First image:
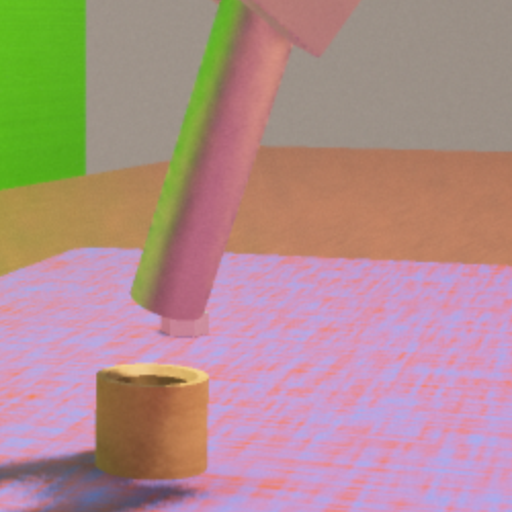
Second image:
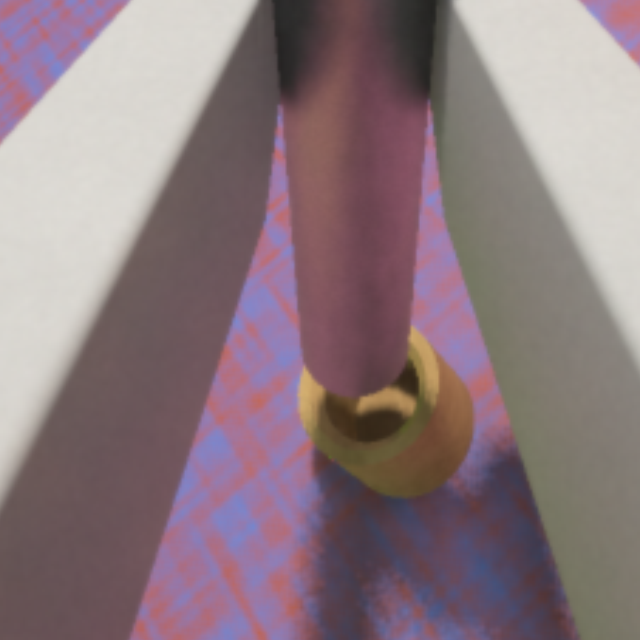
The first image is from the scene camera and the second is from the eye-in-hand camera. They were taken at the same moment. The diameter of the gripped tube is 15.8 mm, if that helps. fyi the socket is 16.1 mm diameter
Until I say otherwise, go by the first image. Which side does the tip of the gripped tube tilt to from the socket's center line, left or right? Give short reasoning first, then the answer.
Tip at (166, 302)
50 mm back along its center line: (238, 79)
If it were straight, that would be at (168, 62)
The difference has a component of 68.1 px right
At about 5.06 px/mm, that's 68.1 / 5.06 = 13.5 mm
Its back end leans asin(13.5 / 50) = 16° that way, so its tip points left
Answer: left
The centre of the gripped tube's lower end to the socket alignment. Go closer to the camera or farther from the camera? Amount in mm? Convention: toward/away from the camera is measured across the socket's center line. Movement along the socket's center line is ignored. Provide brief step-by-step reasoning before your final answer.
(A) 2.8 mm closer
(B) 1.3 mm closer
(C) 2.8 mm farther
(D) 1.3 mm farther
The first image: tip at (166, 302), socket at (151, 375)
The second image: tip at (354, 344), socket at (367, 387)
Let g be the gap along the axis, d the offset away from the first image's camera, and s the offset to the right in the first image
s ≈ 3.0 mm
In the first image it looks 15.3 mm out along the axis: 0.98 g + 0.21 d = 15.3
In the second image it looks 5.3 mm out along the axis: 0.46 g + 0.88 d + 0.09 s = 5.3
Solving: g = 16.2 mm, d = -2.8 mm
Answer: C
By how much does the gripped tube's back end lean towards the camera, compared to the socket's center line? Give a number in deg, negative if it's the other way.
14
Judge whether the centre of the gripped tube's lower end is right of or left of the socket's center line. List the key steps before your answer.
Tip at (166, 302), socket at (151, 375)
Gap along the axis ≈ 16.2 mm
Pushed straight in, it lands at (166, 378)
Its miss has a component of 14.4 px right
Scale that way ≈ 4.79 px/mm
Offset = 14.4 / 4.79 = 3.0 mm
Answer: right
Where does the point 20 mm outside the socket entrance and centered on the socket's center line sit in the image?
(152, 282)
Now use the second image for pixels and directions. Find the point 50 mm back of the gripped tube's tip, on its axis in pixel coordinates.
(354, 158)
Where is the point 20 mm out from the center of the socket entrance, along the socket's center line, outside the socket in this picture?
(319, 343)
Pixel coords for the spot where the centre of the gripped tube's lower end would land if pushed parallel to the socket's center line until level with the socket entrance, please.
(391, 380)
